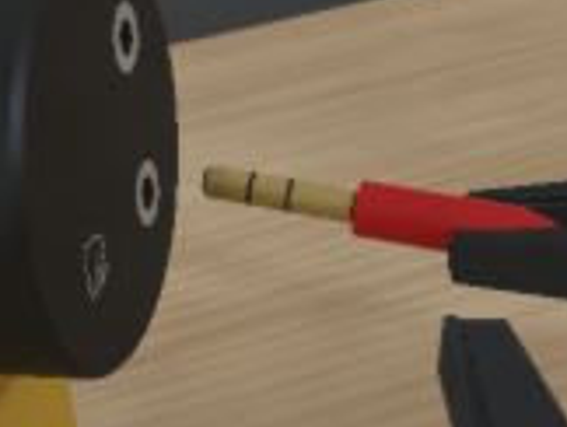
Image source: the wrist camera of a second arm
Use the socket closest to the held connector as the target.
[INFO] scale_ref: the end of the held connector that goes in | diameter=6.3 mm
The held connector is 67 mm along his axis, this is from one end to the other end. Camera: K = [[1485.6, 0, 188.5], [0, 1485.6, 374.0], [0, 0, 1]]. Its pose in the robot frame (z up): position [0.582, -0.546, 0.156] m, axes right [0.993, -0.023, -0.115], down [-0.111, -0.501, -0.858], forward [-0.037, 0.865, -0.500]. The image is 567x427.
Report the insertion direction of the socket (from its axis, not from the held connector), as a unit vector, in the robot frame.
[-0.95, 0.31, 0.00]

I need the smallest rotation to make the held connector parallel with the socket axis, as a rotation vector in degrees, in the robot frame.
[-3, -10, 0]

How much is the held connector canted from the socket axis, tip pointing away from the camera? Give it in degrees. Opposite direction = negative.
-4

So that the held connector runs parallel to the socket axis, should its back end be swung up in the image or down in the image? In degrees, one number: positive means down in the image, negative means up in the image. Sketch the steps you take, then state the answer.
Tip at (204, 180)
50 mm back along its center line: (463, 226)
If it were straight, that would be at (466, 183)
The difference has a component of 43.7 px down in the image
At about 5.47 px/mm, that's 43.7 / 5.47 = 8.0 mm
Its back end leans asin(8.0 / 50) = 9° that way, so its tip points up in the image
So: -9

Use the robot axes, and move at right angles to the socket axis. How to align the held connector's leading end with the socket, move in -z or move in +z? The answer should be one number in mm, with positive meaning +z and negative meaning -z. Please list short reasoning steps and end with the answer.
Move down in the image ≈ 2.5 mm, along [-0.12, -0.39, -0.91]
Move away from the camera ≈ -2.3 mm, along [0.28, 0.87, -0.41]
z: 2.5 × -0.91 + -2.3 × -0.41 = -1.3 mm
So: -1.3

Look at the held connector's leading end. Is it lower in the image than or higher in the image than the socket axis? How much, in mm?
higher, 2.5 mm

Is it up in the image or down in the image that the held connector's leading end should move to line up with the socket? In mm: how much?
down, 2.5 mm

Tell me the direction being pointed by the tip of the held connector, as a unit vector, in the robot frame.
[-0.94, 0.30, 0.17]

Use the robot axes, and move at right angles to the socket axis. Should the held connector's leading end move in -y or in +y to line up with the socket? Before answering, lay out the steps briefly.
Move down in the image ≈ 2.5 mm, along [-0.12, -0.39, -0.91]
Move away from the camera ≈ -2.3 mm, along [0.28, 0.87, -0.41]
y: 2.5 × -0.39 + -2.3 × 0.87 = -3.0 mm
So: -y
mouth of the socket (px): (147, 193)
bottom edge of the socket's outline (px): (147, 210)
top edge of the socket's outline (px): (147, 175)
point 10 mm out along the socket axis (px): (196, 193)
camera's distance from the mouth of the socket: 29.0 cm
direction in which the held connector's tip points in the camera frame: [-0.96, -0.20, 0.21]

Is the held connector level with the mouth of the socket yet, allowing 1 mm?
no
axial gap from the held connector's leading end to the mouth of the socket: 10.9 mm
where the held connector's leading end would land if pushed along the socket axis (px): (151, 180)
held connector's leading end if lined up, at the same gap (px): (201, 193)
